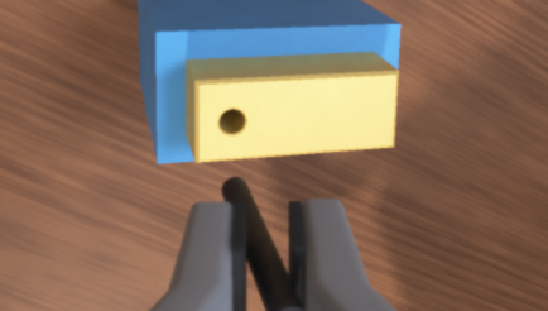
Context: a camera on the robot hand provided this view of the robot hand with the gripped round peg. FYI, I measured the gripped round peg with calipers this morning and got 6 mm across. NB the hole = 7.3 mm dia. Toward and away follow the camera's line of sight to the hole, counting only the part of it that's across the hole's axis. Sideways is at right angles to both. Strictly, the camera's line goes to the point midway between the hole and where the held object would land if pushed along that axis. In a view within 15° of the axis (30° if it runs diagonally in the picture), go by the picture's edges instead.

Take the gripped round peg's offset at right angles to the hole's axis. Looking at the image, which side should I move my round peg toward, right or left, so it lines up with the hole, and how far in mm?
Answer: Right, 6.5 mm
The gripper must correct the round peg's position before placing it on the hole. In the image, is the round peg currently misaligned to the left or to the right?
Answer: To the left
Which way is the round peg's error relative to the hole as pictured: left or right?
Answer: Left
